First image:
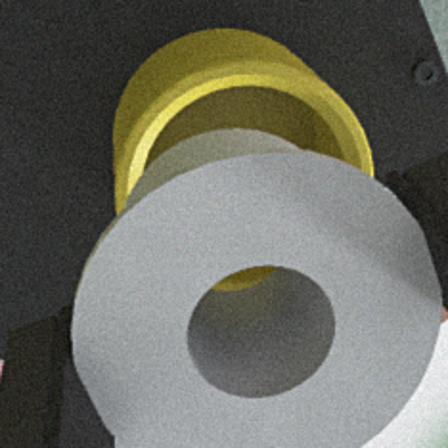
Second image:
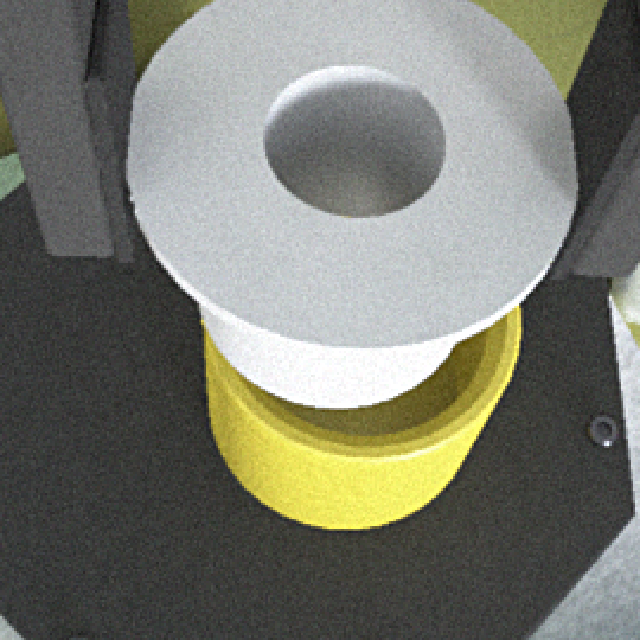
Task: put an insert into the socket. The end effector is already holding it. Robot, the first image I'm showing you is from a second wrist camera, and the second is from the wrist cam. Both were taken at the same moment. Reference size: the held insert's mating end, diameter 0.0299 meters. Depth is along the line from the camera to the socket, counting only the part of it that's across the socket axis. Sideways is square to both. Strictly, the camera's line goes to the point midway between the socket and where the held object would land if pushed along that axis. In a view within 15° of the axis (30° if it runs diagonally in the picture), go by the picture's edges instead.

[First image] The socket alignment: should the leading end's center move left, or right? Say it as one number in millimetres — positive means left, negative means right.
-4.4
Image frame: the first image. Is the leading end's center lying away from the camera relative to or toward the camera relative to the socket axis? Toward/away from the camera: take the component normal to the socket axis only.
away
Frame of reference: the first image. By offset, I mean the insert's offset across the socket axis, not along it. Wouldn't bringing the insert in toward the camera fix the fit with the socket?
Yes
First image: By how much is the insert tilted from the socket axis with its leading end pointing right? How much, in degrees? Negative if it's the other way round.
+0.4
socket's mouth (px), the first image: (247, 192)
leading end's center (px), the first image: (230, 236)
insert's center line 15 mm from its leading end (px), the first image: (245, 283)
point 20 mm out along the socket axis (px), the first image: (270, 243)
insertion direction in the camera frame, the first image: [0.04, -0.22, 0.97]
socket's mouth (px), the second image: (364, 308)
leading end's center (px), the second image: (333, 279)
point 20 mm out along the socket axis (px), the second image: (383, 225)
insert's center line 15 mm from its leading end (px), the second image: (344, 211)
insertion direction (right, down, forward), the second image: [-0.06, 0.33, 0.94]
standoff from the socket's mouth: 9.9 mm
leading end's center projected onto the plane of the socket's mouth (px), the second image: (327, 317)
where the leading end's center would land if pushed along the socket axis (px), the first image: (222, 211)
